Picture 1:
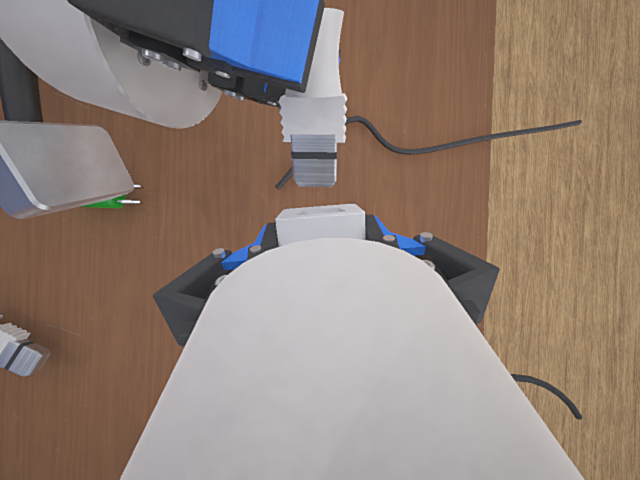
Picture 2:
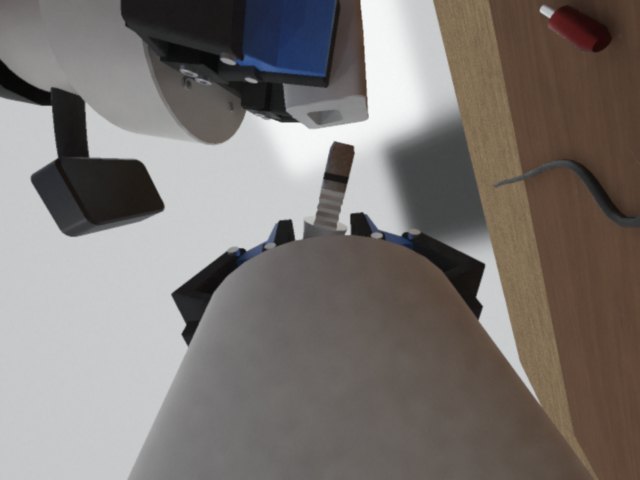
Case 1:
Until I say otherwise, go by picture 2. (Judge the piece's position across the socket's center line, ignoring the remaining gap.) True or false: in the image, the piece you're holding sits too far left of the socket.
False
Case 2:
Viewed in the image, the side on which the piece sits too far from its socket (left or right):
Right
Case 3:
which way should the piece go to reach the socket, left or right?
left
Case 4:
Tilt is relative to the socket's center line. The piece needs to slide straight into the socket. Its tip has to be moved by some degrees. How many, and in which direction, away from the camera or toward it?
6 degrees, away from the camera.
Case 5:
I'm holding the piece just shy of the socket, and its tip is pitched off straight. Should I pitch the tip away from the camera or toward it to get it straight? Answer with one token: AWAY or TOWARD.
AWAY
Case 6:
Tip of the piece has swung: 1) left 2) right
2
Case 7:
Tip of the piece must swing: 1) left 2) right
1
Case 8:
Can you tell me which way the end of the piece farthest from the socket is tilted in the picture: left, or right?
Left
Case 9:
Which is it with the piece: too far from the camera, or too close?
Too close to the camera, 2.2 mm.
